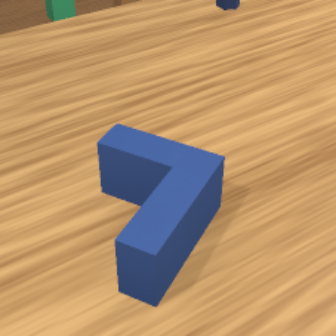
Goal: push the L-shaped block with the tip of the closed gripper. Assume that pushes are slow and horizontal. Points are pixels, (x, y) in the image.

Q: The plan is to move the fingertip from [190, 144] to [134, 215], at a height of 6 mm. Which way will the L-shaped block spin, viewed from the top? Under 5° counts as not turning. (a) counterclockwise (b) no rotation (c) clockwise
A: a
